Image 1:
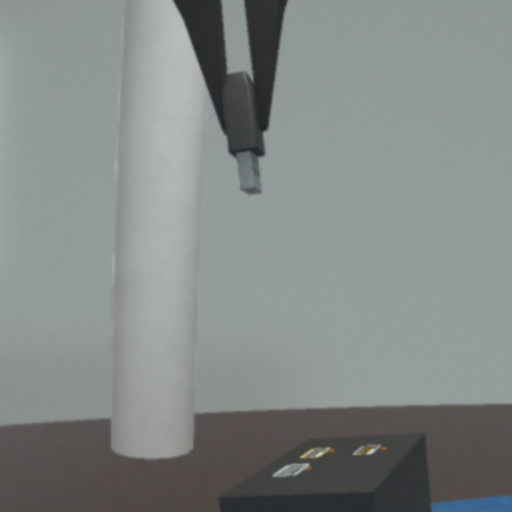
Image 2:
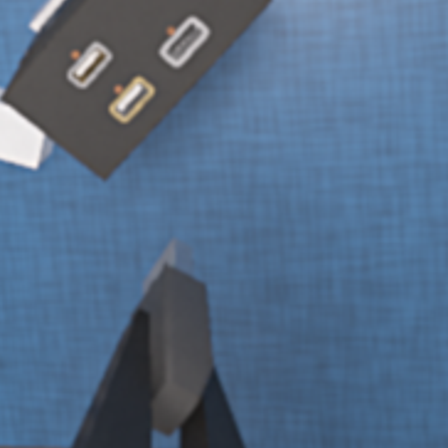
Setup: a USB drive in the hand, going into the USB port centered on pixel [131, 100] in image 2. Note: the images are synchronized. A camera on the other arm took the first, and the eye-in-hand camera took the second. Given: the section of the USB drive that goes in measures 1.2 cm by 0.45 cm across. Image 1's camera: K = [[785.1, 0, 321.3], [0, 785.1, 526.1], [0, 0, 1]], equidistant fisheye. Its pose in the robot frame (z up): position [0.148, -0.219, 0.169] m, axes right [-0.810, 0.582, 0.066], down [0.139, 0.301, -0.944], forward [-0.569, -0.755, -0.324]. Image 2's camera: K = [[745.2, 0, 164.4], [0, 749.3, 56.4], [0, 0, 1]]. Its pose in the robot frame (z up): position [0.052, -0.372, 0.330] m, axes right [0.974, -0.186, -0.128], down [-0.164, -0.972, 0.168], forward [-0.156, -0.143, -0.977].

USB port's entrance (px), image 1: [316, 452]
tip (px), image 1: [251, 191]
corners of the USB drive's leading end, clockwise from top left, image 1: [239, 190], [254, 187], [262, 193], [248, 195]
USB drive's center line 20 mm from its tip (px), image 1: [244, 130]
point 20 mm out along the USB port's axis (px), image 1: [308, 390]
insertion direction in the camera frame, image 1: [0.11, 0.96, 0.27]
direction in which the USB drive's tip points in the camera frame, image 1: [0.10, 0.96, 0.26]
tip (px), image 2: [168, 264]
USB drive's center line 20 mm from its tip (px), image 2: [168, 329]
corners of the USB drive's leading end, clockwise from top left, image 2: [174, 236], [193, 247], [161, 292], [142, 282]
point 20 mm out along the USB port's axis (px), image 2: [129, 124]
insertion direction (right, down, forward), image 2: [-0.01, -0.29, 0.96]
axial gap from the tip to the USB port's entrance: 84 mm
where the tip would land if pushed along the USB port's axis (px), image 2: [163, 111]
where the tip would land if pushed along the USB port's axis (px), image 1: [283, 456]
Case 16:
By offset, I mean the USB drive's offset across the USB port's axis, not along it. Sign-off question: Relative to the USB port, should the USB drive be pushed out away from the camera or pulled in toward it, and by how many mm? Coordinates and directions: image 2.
In toward the camera, 3 mm
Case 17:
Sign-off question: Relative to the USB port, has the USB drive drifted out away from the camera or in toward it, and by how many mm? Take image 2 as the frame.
Out away from the camera, 3 mm
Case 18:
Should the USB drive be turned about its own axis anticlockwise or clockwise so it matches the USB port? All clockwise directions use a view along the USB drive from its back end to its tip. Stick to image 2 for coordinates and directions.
clockwise
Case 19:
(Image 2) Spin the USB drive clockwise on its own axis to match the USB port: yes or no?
yes
